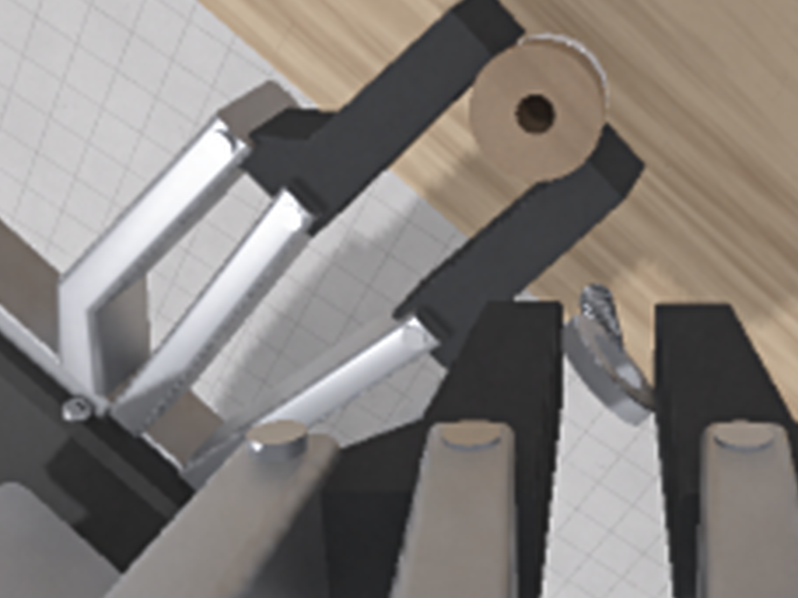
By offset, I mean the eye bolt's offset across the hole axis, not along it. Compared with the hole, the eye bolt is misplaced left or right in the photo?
Right

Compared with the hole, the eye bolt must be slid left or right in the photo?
Left

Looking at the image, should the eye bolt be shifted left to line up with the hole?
Yes

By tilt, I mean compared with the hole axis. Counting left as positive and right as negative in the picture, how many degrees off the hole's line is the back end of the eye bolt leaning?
-6°

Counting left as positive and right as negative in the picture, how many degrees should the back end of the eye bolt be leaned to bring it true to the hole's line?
6°

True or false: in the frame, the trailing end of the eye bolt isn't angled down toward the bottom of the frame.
False

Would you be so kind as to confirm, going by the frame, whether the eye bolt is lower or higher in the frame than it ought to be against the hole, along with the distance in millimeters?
Lower, 25.8 mm

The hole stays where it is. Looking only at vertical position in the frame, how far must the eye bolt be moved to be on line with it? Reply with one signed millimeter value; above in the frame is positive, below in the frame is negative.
+25.8 mm
